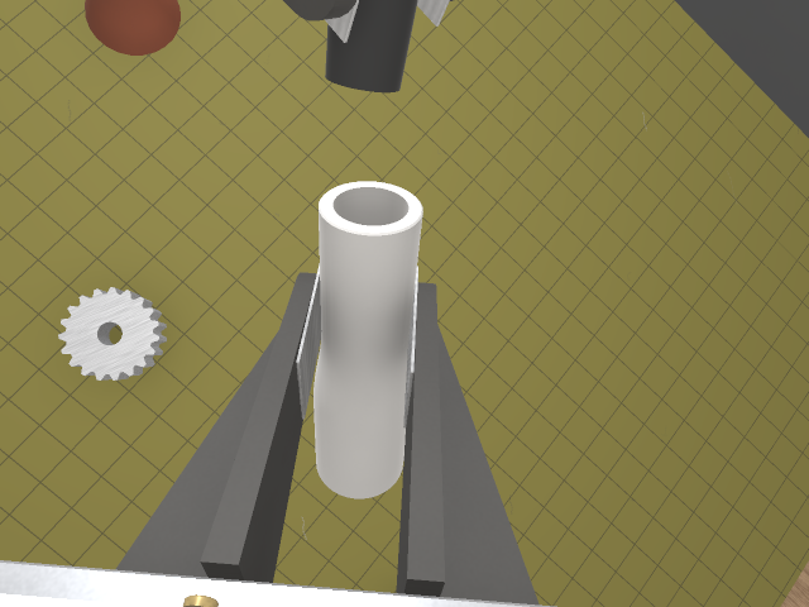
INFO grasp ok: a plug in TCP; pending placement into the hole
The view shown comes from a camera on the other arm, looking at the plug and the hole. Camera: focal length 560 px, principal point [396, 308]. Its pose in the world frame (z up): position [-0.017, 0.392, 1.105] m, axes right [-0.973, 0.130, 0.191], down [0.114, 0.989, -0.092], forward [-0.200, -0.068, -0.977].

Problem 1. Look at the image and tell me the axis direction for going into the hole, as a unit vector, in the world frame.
[0.02, 0.70, -0.71]
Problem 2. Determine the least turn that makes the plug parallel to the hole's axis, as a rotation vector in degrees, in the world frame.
[-7, 5, 5]
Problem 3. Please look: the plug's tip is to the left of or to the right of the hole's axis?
Left
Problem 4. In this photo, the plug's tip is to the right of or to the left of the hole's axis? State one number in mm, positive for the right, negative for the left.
-2.7
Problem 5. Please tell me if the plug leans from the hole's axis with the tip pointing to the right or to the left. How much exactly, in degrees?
Left, 6°
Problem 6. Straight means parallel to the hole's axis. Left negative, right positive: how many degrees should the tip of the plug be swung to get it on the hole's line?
6°
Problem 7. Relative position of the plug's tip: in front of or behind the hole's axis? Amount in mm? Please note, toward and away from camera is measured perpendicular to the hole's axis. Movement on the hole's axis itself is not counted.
Behind, 1.2 mm
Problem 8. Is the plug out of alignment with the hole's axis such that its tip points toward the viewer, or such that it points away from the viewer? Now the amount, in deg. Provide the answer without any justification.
Toward, 8°
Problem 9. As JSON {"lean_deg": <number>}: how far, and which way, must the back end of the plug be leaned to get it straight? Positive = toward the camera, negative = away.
{"lean_deg": 8}
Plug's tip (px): [362, 82]
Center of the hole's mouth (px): [371, 205]
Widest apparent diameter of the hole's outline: 76 px
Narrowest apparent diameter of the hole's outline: 38 px
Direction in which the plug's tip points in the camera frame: [-0.16, 0.84, 0.52]
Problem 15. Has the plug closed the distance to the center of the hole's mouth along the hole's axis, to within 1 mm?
No
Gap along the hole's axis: 26.8 mm
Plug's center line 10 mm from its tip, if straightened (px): [364, 28]
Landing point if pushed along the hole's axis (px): [359, 202]
